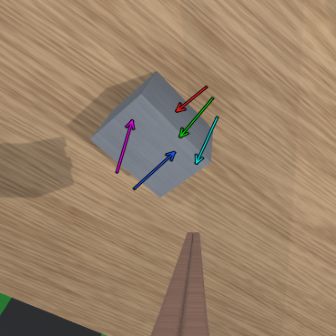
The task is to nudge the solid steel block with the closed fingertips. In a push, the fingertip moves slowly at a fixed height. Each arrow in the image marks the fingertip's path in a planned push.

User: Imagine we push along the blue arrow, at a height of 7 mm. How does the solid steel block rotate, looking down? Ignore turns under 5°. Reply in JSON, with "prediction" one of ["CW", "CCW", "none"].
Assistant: {"prediction": "CCW"}
